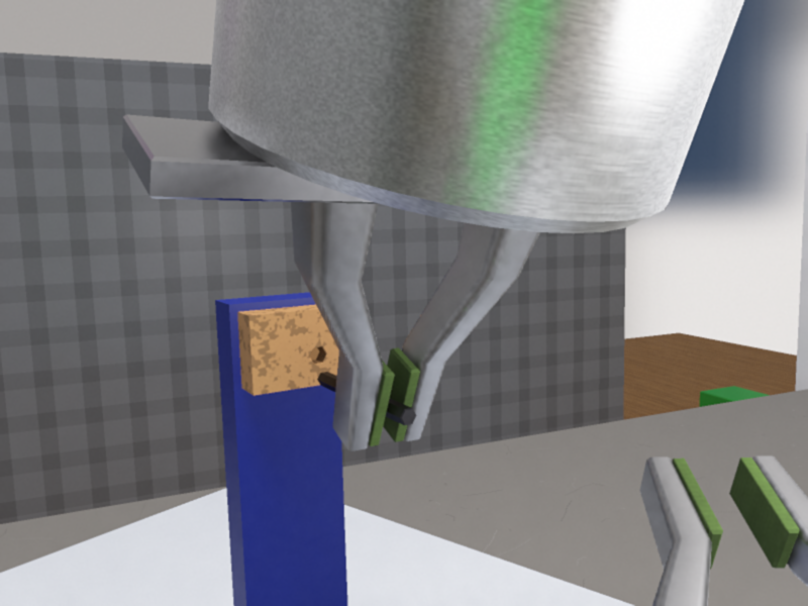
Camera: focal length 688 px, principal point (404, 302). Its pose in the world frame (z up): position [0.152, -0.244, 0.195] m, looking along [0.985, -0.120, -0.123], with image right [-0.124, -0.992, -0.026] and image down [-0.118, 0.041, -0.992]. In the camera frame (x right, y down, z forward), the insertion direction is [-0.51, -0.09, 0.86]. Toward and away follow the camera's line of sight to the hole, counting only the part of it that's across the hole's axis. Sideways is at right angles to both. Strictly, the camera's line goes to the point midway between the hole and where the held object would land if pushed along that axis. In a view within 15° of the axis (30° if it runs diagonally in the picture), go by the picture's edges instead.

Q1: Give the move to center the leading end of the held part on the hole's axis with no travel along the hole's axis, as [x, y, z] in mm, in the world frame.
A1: [0.1, -0.2, 5.5]
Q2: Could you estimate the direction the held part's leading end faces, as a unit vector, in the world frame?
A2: [0.92, 0.40, 0.00]
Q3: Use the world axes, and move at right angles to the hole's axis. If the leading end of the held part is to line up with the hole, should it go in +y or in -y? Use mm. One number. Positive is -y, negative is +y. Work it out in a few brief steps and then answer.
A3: Move down in the image ≈ -4.9 mm, along [-0.19, 0.44, -0.88]
Move away from the camera ≈ -2.4 mm, along [0.35, -0.81, -0.48]
y: -4.9 × 0.44 + -2.4 × -0.81 = -0.2 mm
=> 0.2
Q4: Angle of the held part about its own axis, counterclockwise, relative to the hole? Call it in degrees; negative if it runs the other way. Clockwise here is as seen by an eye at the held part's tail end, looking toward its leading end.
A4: -2
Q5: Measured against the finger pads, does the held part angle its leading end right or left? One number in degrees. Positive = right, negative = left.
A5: 0
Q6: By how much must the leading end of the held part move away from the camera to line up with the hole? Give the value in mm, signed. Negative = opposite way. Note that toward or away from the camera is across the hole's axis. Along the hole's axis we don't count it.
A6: -2.4
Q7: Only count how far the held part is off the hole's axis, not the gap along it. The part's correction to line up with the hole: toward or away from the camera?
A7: Toward
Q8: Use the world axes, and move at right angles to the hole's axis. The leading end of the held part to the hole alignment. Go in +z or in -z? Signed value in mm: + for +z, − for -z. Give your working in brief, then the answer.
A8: Move down in the image ≈ -4.9 mm, along [-0.19, 0.44, -0.88]
Move away from the camera ≈ -2.4 mm, along [0.35, -0.81, -0.48]
z: -4.9 × -0.88 + -2.4 × -0.48 = 5.5 mm
=> 5.5
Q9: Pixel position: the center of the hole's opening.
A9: (318, 355)
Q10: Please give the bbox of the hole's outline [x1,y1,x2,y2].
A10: [310, 347, 326, 363]
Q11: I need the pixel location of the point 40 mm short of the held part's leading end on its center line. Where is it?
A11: (401, 413)
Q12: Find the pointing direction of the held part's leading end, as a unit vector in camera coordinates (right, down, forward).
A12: [-0.51, -0.09, 0.86]
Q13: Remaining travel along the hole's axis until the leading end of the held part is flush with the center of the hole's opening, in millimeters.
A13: 3.5 mm
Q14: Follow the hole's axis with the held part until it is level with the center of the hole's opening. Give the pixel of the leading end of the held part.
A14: (318, 375)
